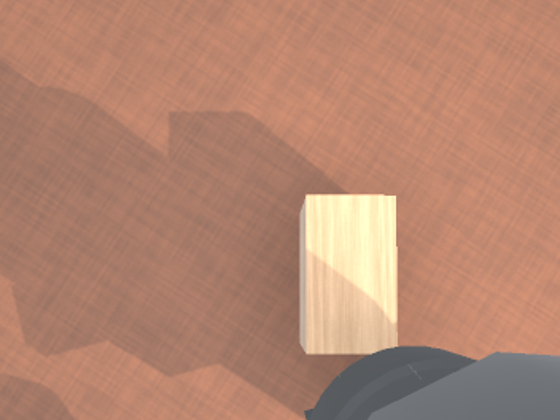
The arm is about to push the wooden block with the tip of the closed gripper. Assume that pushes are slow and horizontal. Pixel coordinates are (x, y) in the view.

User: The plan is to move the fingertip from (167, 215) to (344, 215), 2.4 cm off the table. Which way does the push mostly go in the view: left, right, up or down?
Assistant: right

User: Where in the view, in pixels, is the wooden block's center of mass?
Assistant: (343, 275)

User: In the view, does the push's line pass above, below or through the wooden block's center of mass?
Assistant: Above it

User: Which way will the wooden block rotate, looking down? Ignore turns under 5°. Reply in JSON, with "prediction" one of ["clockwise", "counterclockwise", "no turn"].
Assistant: {"prediction": "clockwise"}
